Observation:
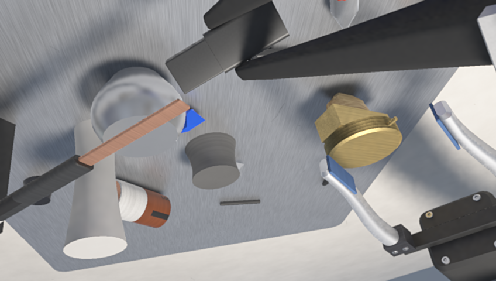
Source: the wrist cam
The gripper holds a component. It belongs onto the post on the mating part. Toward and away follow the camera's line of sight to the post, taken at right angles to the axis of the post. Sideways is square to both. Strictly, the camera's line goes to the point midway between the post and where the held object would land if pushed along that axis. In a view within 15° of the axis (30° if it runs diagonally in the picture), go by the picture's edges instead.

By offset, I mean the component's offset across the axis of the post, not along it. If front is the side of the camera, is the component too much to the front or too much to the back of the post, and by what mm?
Too much to the front, 2.7 mm.

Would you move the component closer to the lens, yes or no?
No

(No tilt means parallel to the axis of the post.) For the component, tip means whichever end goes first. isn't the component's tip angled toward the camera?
yes

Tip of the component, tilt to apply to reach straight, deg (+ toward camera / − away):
-15°

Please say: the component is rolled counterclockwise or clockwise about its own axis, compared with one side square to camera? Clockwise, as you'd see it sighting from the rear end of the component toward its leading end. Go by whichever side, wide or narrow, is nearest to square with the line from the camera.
counterclockwise

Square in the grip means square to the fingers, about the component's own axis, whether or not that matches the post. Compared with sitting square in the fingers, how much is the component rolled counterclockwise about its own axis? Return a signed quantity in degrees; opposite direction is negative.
0

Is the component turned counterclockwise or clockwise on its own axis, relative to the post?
clockwise
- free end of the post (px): [184, 103]
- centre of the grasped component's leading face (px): [175, 77]
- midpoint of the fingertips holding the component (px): [225, 46]
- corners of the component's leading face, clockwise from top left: [166, 59], [185, 89], [184, 94], [164, 63]
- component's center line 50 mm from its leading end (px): [274, 17]
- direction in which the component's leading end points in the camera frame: [-0.87, 0.49, 0.09]
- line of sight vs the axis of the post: 65 degrees
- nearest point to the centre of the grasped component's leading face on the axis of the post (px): [191, 99]
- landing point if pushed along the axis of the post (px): [167, 81]
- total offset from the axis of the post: 12.2 mm
